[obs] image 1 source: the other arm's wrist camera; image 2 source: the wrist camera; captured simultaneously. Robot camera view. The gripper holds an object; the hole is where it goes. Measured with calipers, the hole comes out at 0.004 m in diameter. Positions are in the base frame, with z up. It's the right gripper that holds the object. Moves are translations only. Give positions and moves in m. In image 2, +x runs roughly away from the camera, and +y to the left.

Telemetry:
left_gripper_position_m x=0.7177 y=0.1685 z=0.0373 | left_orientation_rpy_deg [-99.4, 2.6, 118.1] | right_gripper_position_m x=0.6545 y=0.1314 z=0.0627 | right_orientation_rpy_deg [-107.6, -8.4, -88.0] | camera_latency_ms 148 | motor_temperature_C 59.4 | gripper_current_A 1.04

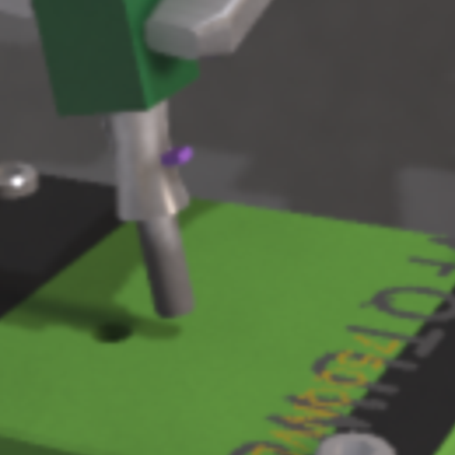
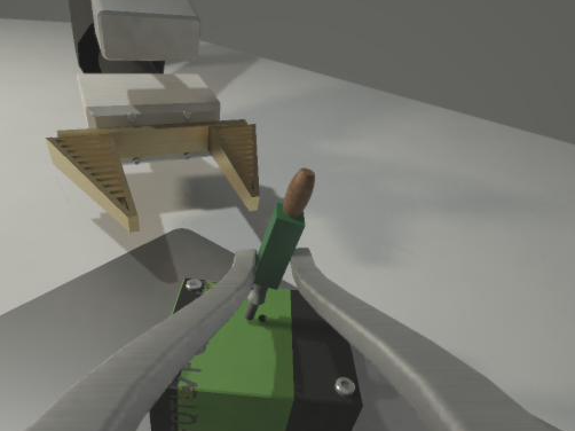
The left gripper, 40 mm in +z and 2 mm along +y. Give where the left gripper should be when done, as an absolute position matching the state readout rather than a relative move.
x=0.7177 y=0.1705 z=0.0773

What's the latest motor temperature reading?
59.4 C
